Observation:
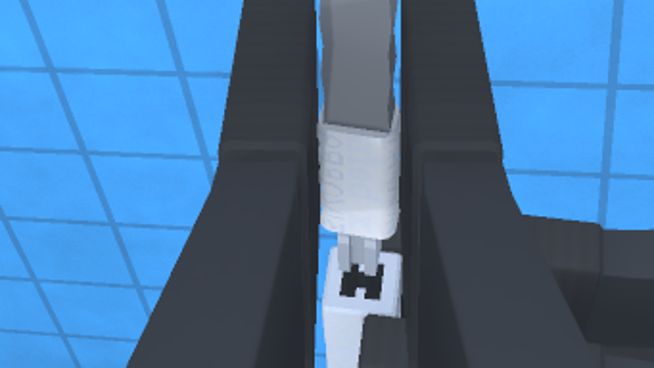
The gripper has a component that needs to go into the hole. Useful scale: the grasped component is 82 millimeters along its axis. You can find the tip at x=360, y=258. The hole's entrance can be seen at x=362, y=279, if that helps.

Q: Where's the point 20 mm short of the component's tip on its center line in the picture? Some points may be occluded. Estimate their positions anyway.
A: x=359, y=135
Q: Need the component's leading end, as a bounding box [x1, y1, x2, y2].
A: [338, 240, 381, 276]
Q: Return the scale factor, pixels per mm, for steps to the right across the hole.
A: 9.0
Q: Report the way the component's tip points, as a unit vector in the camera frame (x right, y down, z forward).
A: [0.06, 0.74, 0.67]
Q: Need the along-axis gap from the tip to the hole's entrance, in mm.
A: 7.6 mm
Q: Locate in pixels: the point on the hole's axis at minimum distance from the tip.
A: x=360, y=244
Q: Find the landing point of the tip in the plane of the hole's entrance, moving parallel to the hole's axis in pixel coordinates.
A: x=361, y=293
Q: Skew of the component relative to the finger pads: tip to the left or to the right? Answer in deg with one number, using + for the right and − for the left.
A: 0
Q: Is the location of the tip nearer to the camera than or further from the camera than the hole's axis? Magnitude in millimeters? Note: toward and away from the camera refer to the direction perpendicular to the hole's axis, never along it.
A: nearer, 1.6 mm
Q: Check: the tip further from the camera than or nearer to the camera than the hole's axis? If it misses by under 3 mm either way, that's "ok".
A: ok
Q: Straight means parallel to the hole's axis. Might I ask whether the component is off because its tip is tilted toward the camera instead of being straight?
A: Yes
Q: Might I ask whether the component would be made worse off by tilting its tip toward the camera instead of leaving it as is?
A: Yes
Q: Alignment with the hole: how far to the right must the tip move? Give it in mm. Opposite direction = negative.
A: 0.1
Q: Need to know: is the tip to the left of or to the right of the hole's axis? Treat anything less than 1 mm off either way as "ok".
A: ok
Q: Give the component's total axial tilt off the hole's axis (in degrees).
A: 5°
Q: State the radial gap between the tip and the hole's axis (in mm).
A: 1.6 mm
